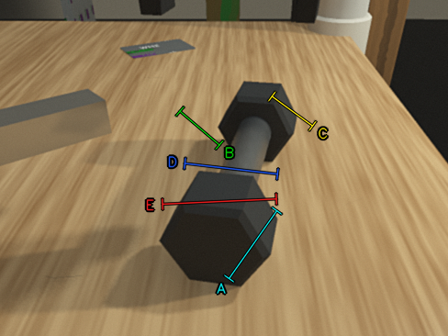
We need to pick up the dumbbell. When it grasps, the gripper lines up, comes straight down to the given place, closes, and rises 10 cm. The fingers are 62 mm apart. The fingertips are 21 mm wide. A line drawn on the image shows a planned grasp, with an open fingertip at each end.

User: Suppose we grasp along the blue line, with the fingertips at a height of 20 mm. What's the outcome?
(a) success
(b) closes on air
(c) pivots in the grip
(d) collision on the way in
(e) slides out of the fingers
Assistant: a
